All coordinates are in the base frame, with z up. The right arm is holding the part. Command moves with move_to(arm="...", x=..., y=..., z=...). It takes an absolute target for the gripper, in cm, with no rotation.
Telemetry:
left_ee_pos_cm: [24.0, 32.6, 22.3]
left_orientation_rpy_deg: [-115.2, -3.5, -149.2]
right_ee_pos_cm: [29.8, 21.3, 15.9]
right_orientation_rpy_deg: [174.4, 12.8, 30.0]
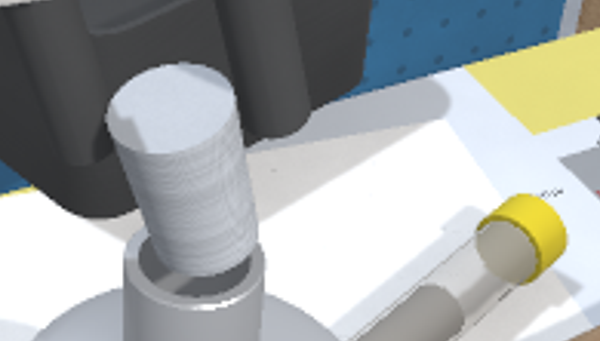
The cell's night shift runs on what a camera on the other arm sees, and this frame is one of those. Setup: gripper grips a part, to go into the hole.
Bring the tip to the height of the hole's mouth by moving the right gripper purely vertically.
move_to(arm="right", x=29.8, y=21.3, z=15.5)
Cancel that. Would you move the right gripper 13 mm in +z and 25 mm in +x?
move_to(arm="right", x=32.3, y=21.3, z=17.2)
